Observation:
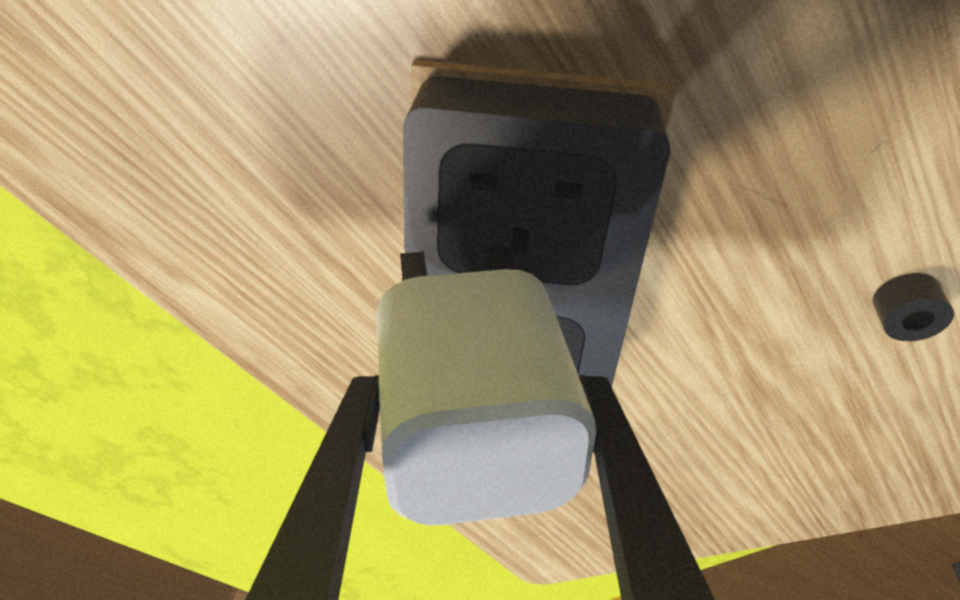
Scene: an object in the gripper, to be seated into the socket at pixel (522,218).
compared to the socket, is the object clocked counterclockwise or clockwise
counterclockwise
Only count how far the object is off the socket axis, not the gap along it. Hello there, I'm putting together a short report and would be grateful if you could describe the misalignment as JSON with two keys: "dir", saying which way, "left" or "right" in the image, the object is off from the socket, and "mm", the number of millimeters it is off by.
{"dir": "left", "mm": 15.0}
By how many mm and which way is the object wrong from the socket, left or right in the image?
15.0 mm left
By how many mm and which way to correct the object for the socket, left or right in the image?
15.0 mm right
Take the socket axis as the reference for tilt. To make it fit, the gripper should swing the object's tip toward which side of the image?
Right
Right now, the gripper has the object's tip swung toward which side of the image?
Left
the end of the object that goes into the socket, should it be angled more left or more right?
right
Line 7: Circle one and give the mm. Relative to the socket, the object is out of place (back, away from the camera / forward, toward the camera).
Back, away from the camera, 18.3 mm
